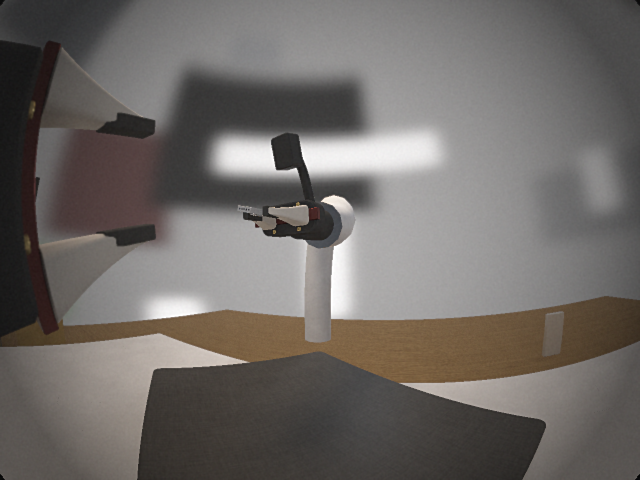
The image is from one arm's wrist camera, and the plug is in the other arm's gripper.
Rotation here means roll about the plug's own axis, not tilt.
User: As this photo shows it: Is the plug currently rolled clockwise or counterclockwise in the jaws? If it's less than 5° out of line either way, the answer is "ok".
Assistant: Clockwise
